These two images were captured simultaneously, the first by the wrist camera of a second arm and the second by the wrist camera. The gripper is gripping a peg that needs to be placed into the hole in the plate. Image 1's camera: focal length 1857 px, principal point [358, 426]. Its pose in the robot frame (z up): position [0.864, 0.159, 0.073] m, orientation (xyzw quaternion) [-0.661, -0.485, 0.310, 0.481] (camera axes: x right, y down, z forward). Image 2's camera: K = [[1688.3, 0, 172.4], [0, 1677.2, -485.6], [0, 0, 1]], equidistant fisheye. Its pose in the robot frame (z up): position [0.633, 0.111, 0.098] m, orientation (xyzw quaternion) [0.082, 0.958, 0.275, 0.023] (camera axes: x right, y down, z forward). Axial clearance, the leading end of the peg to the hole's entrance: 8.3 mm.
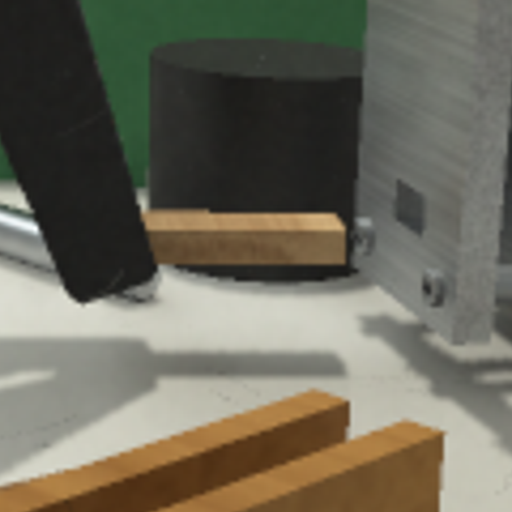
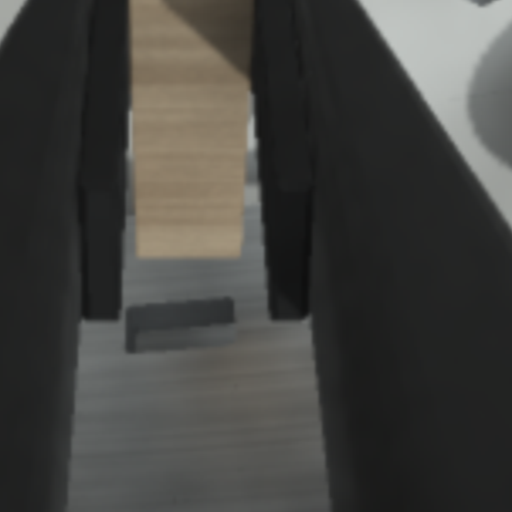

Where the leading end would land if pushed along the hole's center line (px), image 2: [203, 284]
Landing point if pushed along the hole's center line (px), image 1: [401, 236]
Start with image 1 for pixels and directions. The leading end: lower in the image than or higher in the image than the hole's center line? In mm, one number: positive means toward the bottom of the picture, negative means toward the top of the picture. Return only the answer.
4
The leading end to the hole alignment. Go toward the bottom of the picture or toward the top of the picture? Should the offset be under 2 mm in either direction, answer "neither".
Up
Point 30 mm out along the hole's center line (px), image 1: [174, 214]
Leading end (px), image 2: [188, 236]
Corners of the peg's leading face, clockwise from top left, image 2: [136, 216], [239, 216], [241, 257], [136, 257]
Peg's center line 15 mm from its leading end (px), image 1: [219, 238]
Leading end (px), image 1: [339, 238]
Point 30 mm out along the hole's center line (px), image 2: [114, 134]
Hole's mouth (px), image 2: [179, 325]
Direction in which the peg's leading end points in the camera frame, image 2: [0.00, 0.85, 0.53]
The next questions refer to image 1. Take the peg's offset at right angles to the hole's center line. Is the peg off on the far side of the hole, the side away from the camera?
Yes
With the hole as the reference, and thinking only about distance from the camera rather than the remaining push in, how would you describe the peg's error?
Further from the camera than the target
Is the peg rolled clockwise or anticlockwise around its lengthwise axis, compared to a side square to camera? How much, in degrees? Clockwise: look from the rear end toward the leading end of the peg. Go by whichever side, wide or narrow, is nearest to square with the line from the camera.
Hard to tell from this view: somewhere between 35.0° clockwise and 7.0° clockwise. A closer look or another angle would help.
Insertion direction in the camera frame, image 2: [0.17, 0.83, 0.52]
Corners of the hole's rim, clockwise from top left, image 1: [396, 178], [425, 196], [422, 238], [394, 218]
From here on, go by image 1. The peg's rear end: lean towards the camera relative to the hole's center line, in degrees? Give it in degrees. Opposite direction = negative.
-9.5
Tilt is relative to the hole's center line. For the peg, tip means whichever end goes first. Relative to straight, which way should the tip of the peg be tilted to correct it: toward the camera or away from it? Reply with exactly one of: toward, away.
away
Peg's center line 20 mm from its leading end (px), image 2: [190, 98]
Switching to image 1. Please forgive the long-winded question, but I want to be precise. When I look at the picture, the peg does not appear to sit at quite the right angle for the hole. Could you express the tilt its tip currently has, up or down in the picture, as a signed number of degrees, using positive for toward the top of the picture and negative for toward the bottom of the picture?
-2.2°
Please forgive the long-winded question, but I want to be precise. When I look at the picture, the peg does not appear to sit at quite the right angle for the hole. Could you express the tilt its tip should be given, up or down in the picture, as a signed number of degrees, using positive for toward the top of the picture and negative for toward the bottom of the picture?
+2.2°
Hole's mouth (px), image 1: [409, 208]
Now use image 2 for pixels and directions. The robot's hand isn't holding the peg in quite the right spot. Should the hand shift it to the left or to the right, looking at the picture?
It should shift it to the left.
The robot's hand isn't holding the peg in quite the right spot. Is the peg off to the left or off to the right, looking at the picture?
It's off to the right.
